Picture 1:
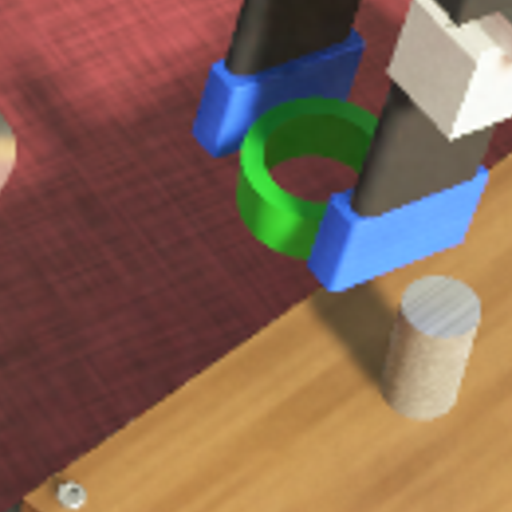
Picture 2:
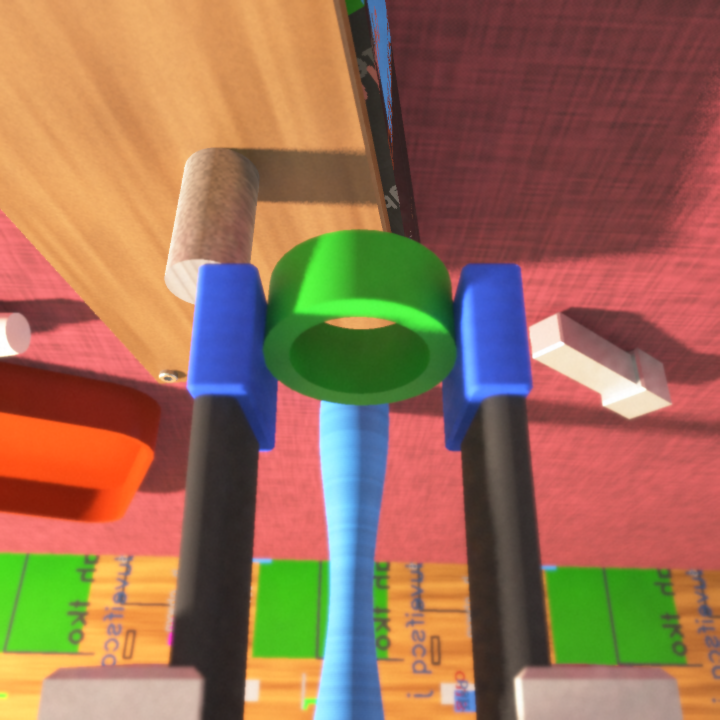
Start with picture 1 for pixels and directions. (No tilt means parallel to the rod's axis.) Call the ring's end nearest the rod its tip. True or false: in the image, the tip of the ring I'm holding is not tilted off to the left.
True

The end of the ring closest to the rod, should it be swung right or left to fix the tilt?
It should be swung left.

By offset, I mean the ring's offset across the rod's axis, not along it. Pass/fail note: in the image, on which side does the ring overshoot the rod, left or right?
Left

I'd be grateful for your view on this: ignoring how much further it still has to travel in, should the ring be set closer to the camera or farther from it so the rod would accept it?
closer

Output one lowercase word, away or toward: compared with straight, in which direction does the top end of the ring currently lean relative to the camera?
toward
